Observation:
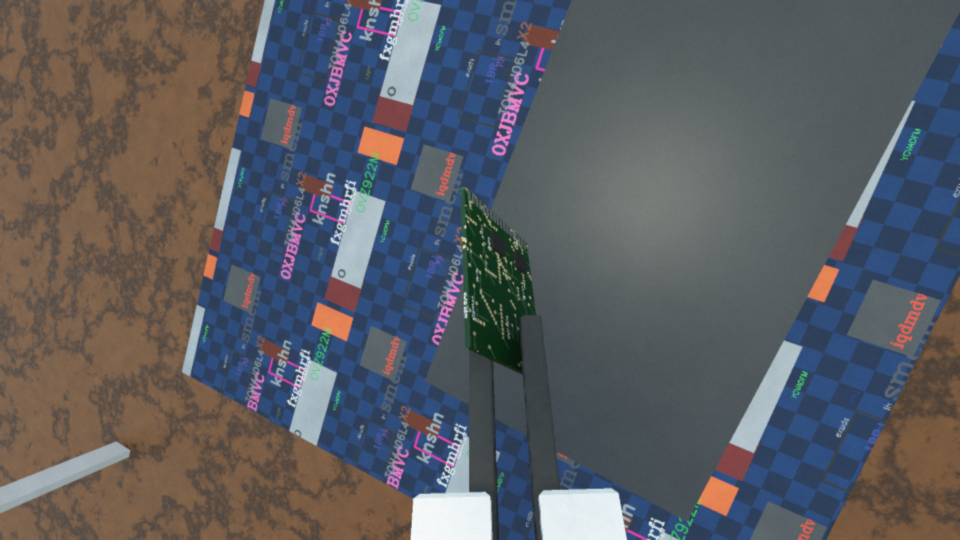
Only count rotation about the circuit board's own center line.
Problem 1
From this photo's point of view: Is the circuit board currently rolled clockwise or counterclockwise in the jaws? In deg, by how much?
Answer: 31° counterclockwise
